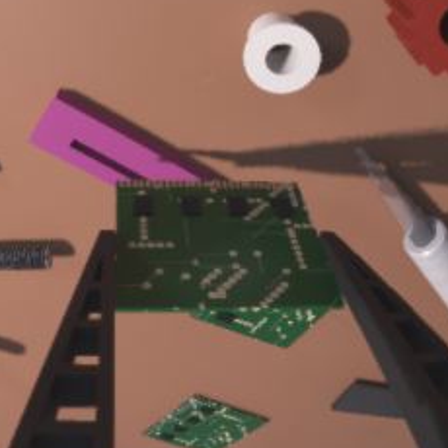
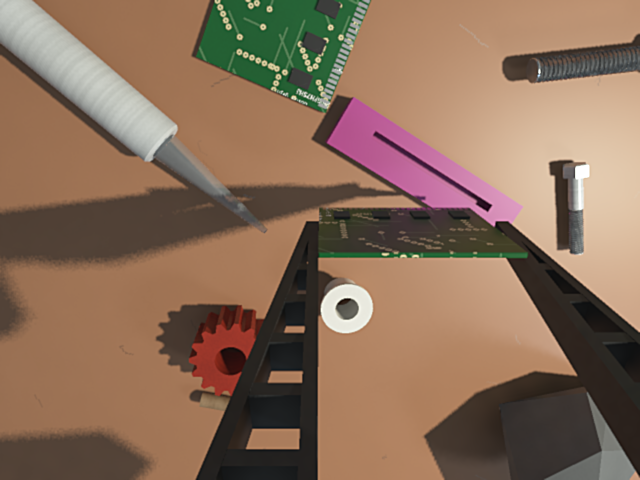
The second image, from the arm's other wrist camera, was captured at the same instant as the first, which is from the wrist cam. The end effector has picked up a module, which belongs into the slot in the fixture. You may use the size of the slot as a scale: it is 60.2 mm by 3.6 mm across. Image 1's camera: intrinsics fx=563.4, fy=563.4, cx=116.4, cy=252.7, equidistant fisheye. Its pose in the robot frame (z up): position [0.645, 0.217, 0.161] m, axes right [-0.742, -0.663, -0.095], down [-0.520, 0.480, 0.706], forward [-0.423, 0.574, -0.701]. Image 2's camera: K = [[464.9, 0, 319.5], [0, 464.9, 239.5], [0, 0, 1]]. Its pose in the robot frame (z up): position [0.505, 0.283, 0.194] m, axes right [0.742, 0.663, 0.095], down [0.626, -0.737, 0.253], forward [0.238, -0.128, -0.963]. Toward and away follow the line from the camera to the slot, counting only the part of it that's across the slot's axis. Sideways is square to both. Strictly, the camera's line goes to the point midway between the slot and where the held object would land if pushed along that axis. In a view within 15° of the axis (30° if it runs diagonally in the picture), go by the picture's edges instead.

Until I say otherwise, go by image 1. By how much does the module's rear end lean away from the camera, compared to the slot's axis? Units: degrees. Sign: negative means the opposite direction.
-3
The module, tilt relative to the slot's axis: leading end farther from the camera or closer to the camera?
farther
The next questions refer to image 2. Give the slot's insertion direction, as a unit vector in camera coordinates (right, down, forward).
[-0.10, -0.25, 0.96]
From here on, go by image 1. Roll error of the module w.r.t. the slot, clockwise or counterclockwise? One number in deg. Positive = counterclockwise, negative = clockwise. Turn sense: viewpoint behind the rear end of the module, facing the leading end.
31
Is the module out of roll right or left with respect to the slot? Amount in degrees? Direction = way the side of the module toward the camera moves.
31° left
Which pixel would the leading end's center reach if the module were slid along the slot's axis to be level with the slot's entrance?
[206, 158]
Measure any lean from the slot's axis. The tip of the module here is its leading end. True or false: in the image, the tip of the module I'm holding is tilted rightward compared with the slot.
False
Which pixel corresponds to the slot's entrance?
[147, 183]
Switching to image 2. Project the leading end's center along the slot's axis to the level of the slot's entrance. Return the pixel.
[386, 203]
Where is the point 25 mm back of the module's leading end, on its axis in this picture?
[405, 226]
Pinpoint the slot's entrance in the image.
[433, 172]
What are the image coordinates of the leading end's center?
[393, 209]
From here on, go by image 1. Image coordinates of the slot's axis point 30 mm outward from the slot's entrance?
[141, 243]
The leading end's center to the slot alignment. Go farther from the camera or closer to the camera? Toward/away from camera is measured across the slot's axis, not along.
farther
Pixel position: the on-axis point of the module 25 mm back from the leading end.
[219, 233]
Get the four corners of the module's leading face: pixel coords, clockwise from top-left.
[118, 179], [293, 181], [292, 185], [118, 183]
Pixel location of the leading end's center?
[208, 182]
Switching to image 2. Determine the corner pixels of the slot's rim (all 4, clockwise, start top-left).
[375, 130], [492, 205], [487, 212], [370, 138]
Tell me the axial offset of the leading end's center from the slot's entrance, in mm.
13.1
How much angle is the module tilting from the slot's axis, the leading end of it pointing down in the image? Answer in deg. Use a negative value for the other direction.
-5
